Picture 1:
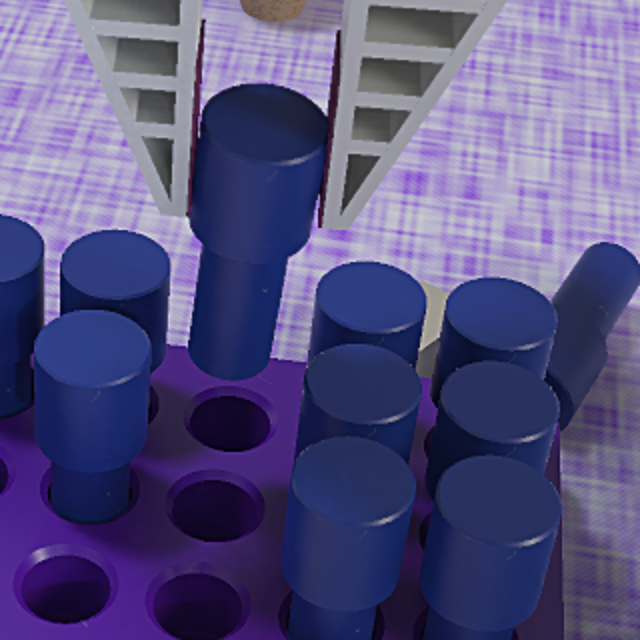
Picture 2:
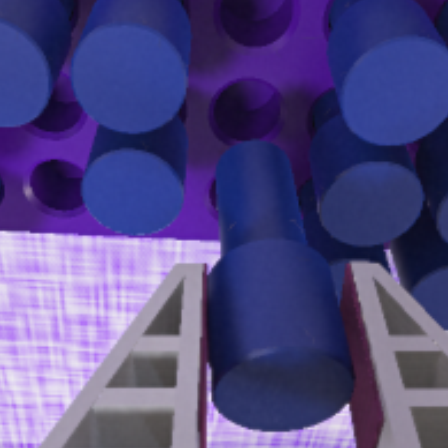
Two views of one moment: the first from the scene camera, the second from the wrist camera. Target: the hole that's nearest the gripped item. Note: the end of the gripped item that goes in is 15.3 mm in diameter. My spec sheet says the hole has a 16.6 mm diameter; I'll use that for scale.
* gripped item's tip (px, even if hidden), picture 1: [228, 355]
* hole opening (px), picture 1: [215, 505]
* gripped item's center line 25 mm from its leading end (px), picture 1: [244, 256]
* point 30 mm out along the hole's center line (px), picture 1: [224, 392]
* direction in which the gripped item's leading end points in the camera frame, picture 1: [-0.10, 0.70, 0.70]
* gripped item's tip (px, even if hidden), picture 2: [252, 168]
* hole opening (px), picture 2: [247, 114]
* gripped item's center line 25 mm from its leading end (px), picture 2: [263, 252]
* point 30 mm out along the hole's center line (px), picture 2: [250, 182]
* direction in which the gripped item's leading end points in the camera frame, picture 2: [-0.03, -0.72, 0.70]
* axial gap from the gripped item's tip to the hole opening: 34 mm
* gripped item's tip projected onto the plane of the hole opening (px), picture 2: [247, 92]
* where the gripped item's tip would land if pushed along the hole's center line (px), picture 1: [217, 483]

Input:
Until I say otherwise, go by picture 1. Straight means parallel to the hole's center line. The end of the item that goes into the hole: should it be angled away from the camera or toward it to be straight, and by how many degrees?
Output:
Toward the camera, 4°

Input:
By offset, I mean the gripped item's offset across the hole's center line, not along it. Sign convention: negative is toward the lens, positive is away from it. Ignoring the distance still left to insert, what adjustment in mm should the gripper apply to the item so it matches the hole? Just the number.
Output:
-6

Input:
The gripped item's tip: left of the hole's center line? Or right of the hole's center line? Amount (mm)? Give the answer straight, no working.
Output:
0 mm

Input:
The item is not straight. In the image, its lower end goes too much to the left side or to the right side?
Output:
left

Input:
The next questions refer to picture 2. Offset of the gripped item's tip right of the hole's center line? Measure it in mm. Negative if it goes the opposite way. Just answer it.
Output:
0
